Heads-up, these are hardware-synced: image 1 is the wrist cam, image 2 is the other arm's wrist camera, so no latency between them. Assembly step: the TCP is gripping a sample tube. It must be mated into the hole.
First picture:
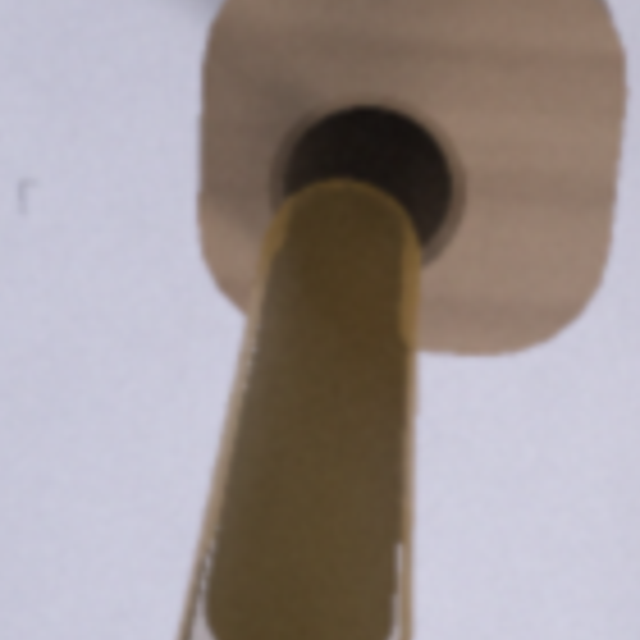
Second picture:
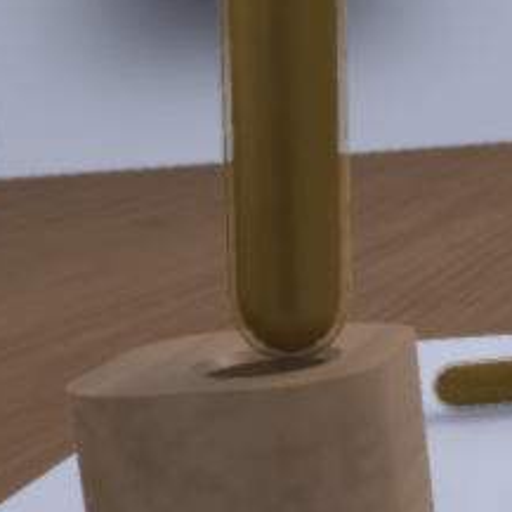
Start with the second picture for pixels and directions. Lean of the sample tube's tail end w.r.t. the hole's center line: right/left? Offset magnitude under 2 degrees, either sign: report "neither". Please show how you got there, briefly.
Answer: Tip at [290, 358]
30 mm back along its center line: [284, 64]
If it were straight, that would be at [255, 65]
The difference has a component of 29.2 px right
At about 10.1 px/mm, that's 29.2 / 10.1 = 2.9 mm
Its tail end leans asin(2.9 / 30) = 6° that way, so its tip points left
So: right
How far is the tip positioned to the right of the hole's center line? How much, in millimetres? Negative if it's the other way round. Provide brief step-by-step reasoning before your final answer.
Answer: Tip at [290, 358], hole at [266, 360]
Gap along the axis ≈ 0.4 mm
Pushed straight in, it lands at [291, 362]
Its miss has a component of 24.8 px right
Scale that way ≈ 9.71 px/mm
Offset = 24.8 / 9.71 = 2.6 mm
So: 2.6
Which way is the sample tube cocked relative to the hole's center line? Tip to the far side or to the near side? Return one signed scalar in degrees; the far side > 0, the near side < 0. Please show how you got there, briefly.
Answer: If it were straight, the sample tube would be seen about 80° from end-on
It's seen about 80° from end-on
Its tail end leans 80 - 80 = 0°
So: 0
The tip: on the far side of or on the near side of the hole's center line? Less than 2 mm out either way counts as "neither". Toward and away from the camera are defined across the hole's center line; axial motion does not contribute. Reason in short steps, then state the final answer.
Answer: The second picture: tip at [290, 358], hole at [266, 360]
The first picture: tip at [344, 228], hole at [366, 191]
Let g be the gap along the axis, d the offset away from the second picture's camera, and s the offset to the right in the second picture
s ≈ 2.6 mm
In the second picture it looks 0.0 mm out along the axis: 0.98 g + 0.18 d = 0.0
In the first picture it looks -1.2 mm across the axis (right is positive): 0.9 d + 0.44 s = -1.2
Solving: g = 0.5 mm, d = -2.6 mm
So: near side
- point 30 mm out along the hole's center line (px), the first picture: [338, 324]
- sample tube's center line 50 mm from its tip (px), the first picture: [302, 581]
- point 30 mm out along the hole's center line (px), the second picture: [230, 71]
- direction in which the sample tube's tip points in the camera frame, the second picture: [-0.01, 0.98, 0.18]
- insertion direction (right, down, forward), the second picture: [0.09, 0.98, 0.20]
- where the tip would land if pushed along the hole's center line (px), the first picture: [344, 226]
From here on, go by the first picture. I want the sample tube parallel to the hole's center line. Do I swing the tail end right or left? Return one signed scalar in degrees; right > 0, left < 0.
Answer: -3
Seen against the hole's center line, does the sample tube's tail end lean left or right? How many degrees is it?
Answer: right, 3 degrees
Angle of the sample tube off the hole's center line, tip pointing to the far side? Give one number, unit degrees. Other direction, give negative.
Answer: -5
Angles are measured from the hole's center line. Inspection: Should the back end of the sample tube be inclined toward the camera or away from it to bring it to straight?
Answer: The back end should be inclined 5° toward the camera.
